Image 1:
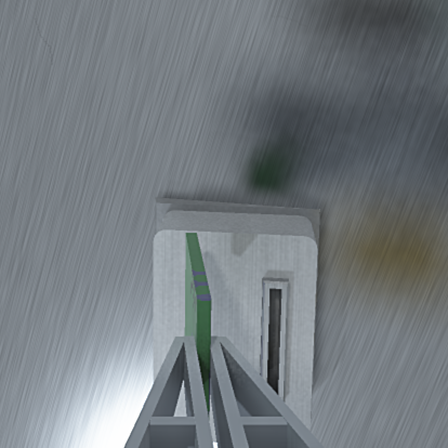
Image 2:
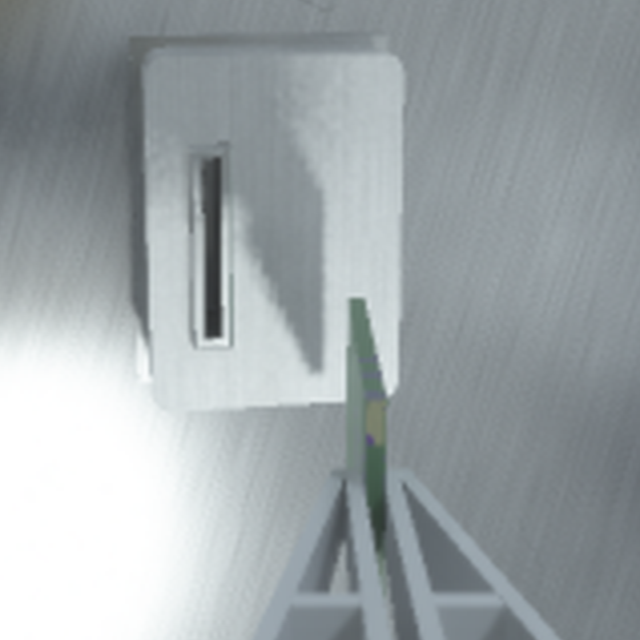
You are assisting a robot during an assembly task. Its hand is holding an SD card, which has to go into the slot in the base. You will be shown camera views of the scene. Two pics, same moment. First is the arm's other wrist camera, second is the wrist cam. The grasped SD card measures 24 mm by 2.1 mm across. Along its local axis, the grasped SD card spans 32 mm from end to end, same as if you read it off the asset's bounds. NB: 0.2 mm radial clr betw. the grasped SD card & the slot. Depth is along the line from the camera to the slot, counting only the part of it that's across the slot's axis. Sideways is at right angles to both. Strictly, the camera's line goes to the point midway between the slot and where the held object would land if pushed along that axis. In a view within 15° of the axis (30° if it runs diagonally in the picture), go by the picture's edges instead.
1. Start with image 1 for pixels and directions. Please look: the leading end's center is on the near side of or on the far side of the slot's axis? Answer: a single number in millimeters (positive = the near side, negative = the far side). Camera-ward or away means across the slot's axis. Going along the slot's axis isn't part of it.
+14.4
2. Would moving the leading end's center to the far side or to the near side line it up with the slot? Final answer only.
far side
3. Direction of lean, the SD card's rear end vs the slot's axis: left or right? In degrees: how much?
right, 9°
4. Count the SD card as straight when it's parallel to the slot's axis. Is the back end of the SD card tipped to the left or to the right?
right
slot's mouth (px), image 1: (274, 343)
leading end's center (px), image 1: (190, 292)
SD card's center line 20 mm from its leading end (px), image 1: (197, 339)
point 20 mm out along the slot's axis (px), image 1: (276, 393)
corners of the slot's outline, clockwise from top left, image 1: (269, 288), (281, 288), (278, 398), (266, 397)
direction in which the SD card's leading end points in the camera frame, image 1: [0.00, -0.17, 0.99]
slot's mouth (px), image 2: (212, 249)
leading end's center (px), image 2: (355, 391)
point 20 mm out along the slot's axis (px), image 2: (227, 294)
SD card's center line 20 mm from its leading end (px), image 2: (366, 462)
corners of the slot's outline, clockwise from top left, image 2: (201, 158), (220, 157), (222, 338), (204, 339)
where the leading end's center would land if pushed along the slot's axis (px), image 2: (335, 355)
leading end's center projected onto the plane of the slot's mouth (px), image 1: (196, 269)
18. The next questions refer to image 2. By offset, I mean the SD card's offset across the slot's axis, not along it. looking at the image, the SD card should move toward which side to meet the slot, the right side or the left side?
the left side
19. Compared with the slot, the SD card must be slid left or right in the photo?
Left
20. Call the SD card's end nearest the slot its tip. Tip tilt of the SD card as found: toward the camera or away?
As found, the tip is tilted 4° away from the camera.
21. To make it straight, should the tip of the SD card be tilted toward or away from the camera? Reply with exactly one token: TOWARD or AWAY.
TOWARD
